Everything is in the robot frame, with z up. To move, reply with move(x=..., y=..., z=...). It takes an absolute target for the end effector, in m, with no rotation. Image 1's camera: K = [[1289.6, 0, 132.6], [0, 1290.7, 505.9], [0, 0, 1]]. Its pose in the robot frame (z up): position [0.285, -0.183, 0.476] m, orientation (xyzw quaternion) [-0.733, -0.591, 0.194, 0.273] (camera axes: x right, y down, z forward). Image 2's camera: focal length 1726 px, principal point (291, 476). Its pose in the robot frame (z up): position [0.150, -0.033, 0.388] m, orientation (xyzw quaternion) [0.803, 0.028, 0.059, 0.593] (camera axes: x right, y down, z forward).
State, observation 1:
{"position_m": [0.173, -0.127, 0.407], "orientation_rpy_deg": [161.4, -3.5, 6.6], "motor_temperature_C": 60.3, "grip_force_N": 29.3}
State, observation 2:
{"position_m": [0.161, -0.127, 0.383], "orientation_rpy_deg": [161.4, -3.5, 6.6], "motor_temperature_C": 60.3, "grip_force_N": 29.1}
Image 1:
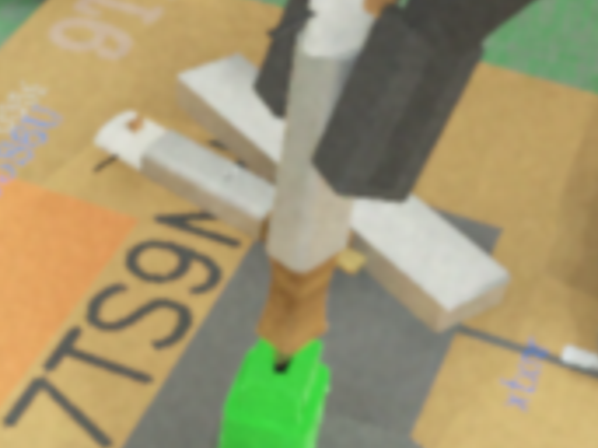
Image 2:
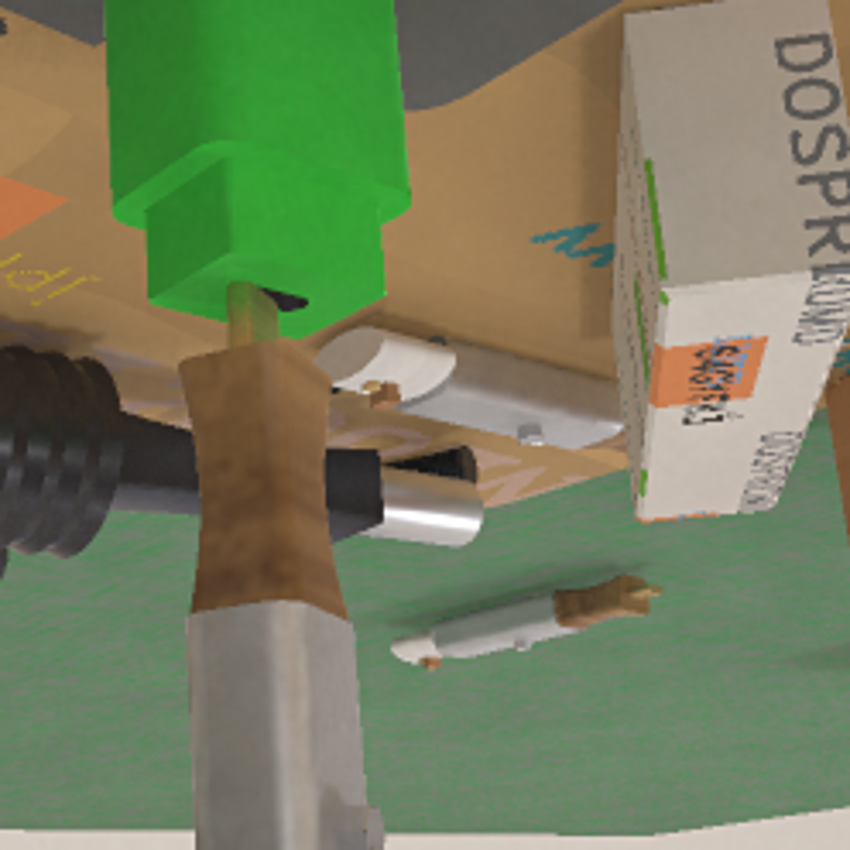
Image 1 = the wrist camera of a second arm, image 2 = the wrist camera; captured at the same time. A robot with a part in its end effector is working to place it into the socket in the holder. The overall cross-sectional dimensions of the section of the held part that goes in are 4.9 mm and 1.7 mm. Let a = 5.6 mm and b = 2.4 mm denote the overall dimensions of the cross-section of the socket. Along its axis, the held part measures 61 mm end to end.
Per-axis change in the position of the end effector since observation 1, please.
[-0.012, 0.000, -0.024]
